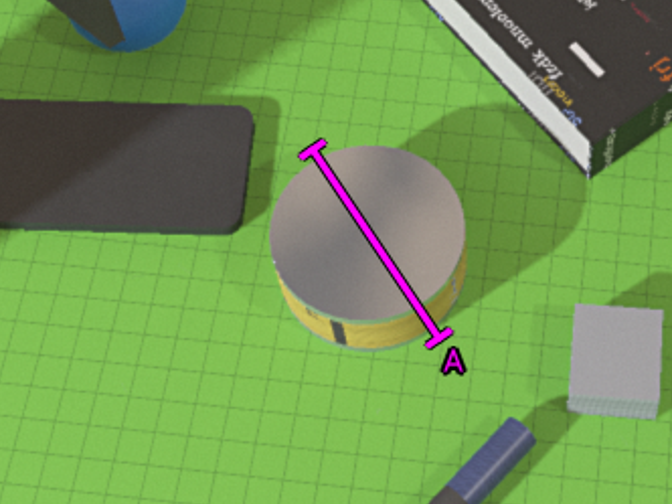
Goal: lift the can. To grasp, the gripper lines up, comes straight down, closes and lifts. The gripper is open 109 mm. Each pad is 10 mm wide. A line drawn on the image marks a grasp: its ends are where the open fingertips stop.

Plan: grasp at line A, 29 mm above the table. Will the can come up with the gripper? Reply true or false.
true
